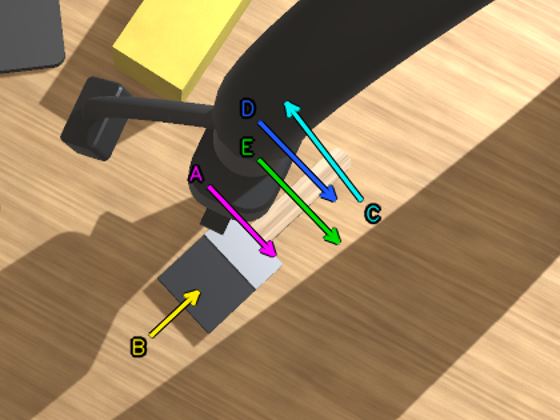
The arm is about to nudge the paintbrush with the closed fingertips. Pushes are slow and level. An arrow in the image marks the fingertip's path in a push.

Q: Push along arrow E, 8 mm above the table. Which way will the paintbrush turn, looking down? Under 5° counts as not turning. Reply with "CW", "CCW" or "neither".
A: CW
